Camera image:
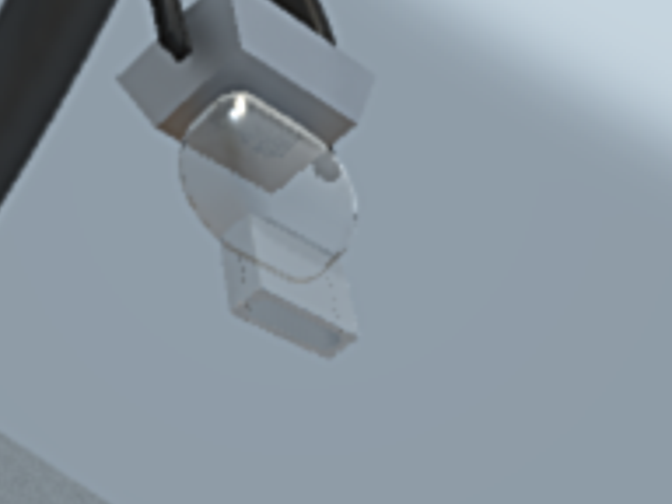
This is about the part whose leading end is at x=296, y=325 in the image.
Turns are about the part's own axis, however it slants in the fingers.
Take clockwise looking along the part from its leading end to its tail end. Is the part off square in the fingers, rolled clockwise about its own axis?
no
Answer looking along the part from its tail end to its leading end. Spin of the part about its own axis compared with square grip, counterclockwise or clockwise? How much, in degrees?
7° clockwise
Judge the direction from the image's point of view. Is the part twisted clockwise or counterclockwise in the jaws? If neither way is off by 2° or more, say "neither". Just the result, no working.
counterclockwise
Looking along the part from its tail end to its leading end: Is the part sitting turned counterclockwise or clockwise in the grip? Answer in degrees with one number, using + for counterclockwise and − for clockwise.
-7
